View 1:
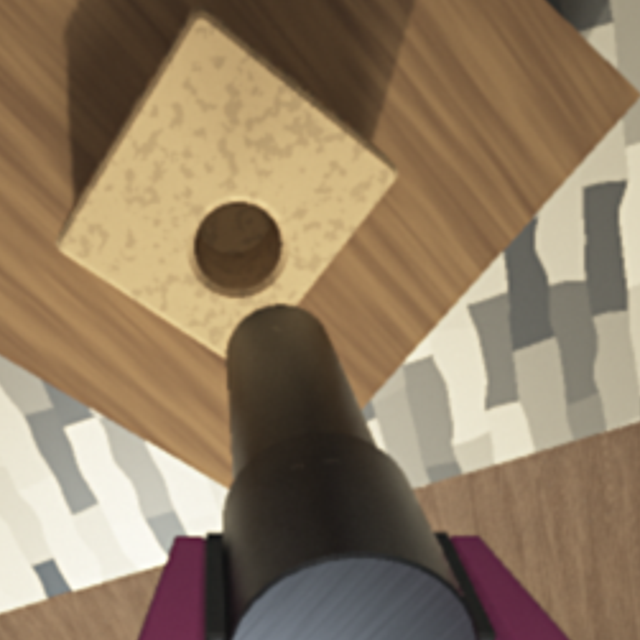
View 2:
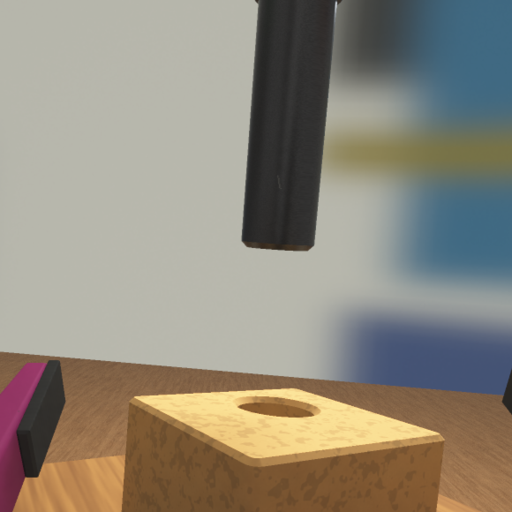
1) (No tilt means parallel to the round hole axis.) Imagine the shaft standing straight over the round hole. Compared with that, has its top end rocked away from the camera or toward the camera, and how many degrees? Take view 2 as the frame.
Toward the camera, 5 degrees.

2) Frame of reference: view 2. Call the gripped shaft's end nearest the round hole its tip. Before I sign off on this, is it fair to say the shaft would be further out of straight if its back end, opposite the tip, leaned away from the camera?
No

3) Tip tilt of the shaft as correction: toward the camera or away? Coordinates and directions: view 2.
As correction, the tip should be tilted 5° toward the camera.

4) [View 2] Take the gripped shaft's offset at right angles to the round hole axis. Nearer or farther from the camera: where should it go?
nearer

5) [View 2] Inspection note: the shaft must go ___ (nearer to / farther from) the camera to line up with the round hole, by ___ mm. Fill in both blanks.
Nearer to, 11.4 mm

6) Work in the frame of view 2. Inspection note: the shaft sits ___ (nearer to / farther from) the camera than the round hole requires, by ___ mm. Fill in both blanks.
Farther from, 11.4 mm

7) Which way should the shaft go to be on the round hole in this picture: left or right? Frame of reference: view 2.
right

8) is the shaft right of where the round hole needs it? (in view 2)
no
